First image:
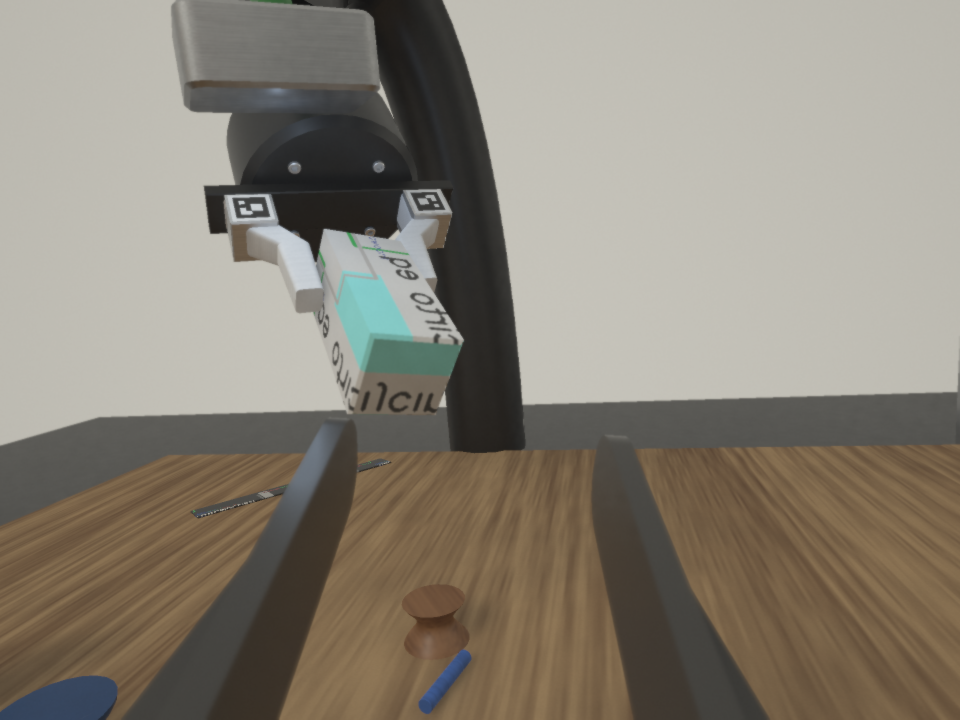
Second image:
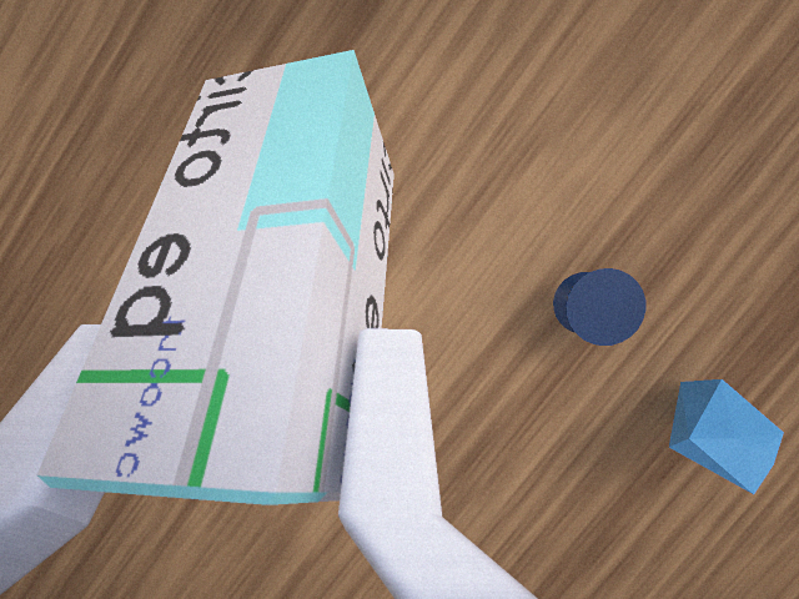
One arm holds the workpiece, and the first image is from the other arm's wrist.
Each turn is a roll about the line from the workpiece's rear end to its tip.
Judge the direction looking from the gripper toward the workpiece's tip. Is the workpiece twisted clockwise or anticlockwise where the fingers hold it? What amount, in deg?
Anticlockwise, 12.1°

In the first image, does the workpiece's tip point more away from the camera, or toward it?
Toward
